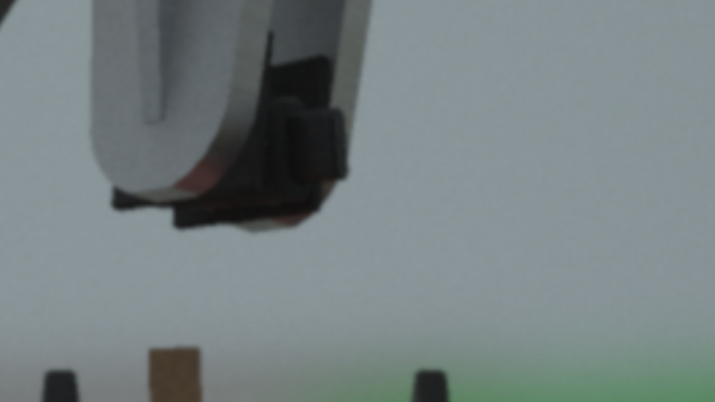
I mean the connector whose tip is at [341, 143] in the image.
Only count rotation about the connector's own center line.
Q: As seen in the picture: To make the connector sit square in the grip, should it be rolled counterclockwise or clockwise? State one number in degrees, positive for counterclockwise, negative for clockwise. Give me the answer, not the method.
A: -16

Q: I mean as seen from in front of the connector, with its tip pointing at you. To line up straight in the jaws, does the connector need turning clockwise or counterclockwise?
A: clockwise
